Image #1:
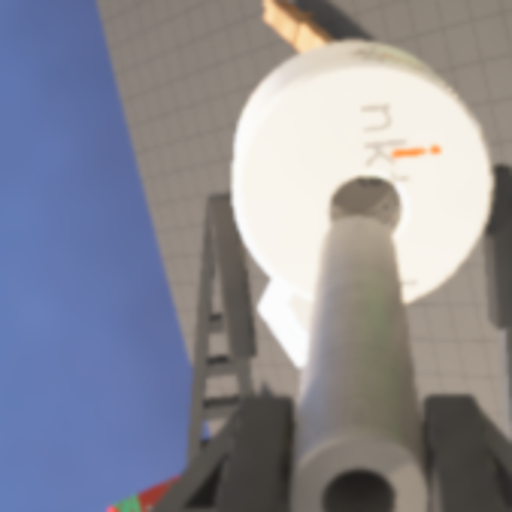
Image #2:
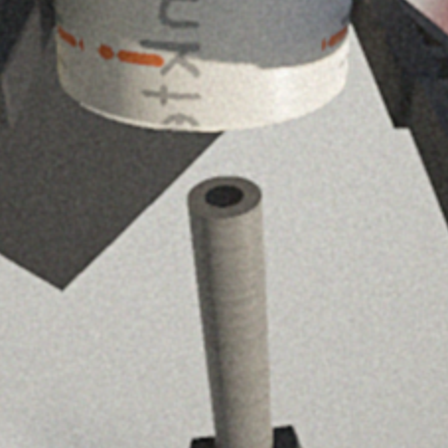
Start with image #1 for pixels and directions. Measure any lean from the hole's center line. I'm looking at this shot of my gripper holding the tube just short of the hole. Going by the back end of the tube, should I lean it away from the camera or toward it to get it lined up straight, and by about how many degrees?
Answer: Away from the camera, 6°
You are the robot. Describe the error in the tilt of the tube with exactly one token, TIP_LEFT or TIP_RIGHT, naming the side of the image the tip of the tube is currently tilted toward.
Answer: TIP_RIGHT
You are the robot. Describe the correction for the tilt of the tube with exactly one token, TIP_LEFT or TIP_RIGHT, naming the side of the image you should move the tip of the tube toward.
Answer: TIP_LEFT
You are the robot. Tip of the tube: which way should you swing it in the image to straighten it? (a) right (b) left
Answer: b
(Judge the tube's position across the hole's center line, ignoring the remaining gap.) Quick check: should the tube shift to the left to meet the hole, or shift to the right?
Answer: It should shift to the right.
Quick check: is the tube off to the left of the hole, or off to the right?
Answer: It's off to the left.
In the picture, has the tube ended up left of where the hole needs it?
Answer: Yes
